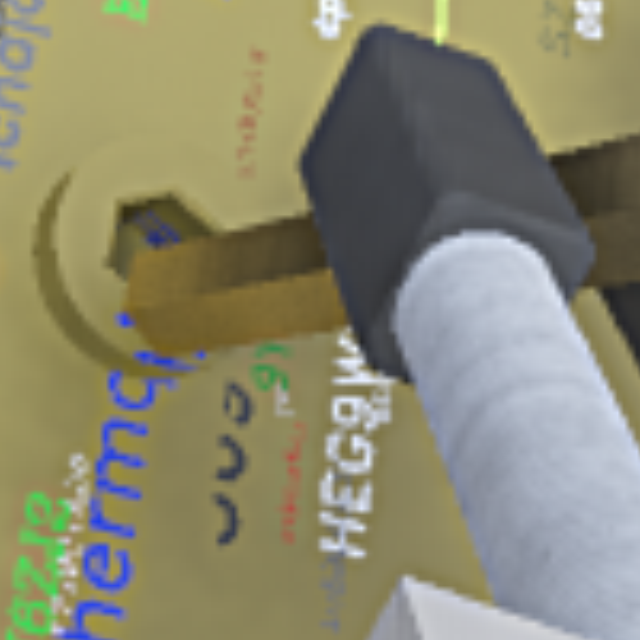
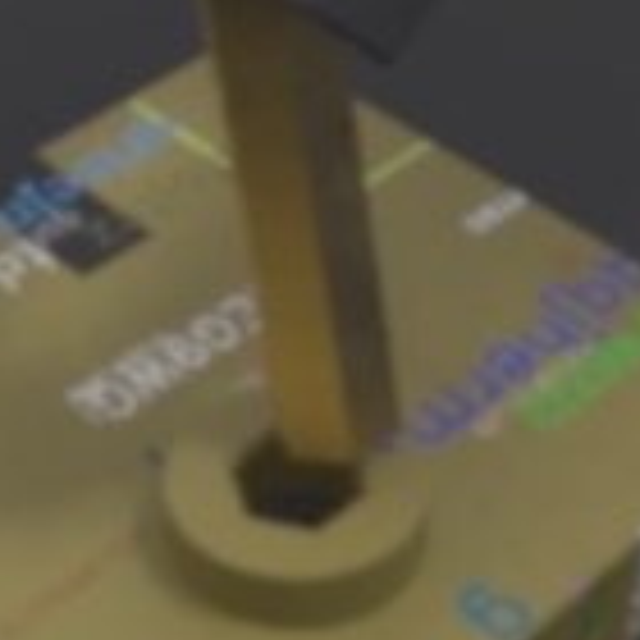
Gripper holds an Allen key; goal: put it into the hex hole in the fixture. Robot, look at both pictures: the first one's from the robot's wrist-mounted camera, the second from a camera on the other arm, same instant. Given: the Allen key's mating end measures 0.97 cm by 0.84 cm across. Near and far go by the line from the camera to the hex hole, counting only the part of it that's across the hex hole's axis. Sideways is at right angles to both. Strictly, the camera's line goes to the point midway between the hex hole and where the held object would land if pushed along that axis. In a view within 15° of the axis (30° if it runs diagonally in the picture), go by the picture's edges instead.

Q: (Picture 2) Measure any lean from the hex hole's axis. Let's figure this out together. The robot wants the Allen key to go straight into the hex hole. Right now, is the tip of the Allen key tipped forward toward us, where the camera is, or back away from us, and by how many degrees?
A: Forward toward us, 10 degrees.

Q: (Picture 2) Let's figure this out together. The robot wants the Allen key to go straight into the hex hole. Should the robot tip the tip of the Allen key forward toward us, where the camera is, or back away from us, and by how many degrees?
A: Back away from us, 10 degrees.

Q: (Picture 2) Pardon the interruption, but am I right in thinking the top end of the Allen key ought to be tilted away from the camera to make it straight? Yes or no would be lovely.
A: No

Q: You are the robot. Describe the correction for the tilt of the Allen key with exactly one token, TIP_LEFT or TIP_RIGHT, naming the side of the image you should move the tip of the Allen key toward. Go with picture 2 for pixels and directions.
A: TIP_LEFT

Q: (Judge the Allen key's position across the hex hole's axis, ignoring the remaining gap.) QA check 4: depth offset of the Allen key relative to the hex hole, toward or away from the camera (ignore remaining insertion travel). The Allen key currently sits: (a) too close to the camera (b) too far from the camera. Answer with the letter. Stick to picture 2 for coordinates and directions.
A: b

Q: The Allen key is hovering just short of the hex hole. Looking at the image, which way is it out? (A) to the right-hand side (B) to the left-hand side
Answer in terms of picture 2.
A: A
